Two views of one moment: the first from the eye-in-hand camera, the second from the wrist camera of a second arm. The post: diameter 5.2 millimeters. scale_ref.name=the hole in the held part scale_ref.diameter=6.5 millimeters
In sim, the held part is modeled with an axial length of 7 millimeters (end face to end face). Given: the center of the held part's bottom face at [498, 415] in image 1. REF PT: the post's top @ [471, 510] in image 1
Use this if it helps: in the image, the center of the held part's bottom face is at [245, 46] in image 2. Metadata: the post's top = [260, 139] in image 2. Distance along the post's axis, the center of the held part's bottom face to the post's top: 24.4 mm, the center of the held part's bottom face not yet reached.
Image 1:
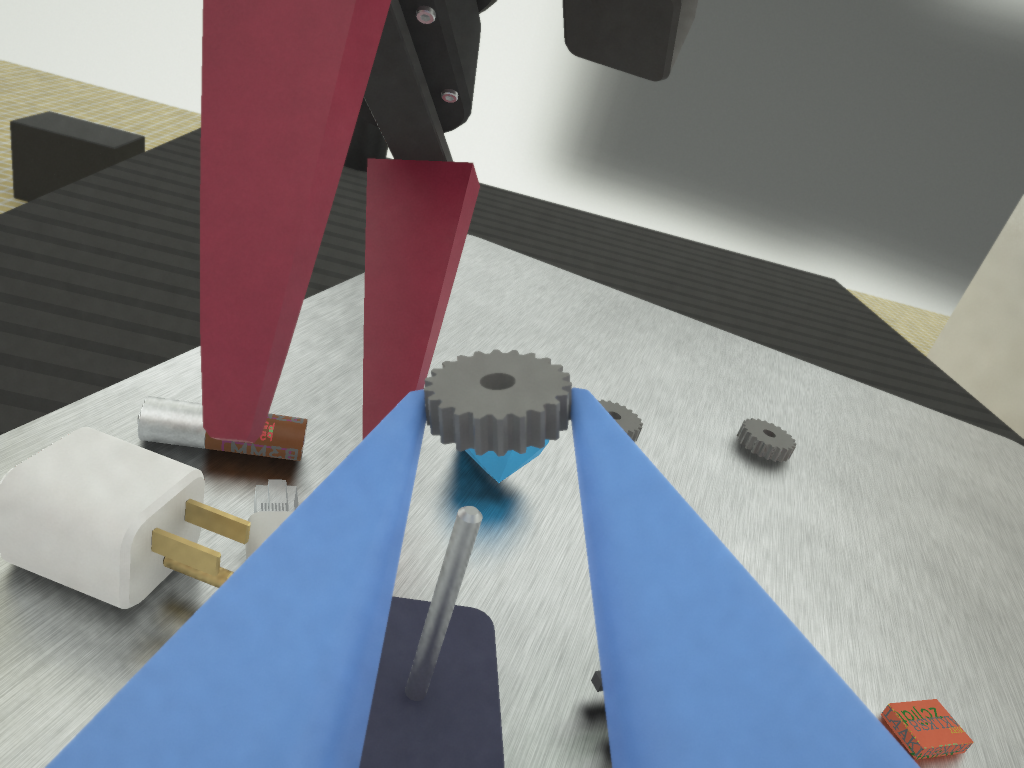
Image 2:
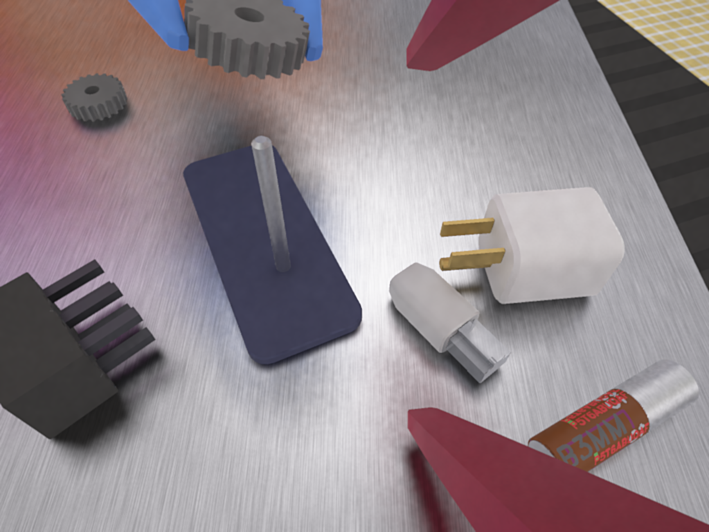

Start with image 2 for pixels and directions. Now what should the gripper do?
Tilt the held part's rear end 16° to the left and 2° nearer to the camera, pivoting on its bottom. Move the held part 3 mm nearer to the camera. Then push it straight on.
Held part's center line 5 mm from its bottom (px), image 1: [498, 392]
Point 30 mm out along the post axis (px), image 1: [510, 384]
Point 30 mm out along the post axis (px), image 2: [240, 28]
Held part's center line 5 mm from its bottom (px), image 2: [248, 24]
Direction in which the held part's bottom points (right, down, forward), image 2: [-0.27, 0.65, 0.71]
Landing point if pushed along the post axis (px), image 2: [260, 133]
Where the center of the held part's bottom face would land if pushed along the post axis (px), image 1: [467, 517]
